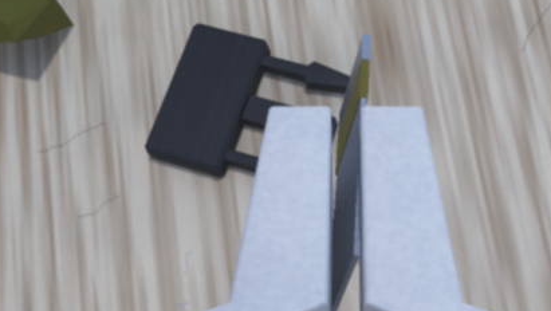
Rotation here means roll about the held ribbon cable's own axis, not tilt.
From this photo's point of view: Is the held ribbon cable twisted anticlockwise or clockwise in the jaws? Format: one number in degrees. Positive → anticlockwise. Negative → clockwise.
-12.2

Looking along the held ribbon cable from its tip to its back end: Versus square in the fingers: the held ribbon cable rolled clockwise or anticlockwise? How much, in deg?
Anticlockwise, 12.2 degrees
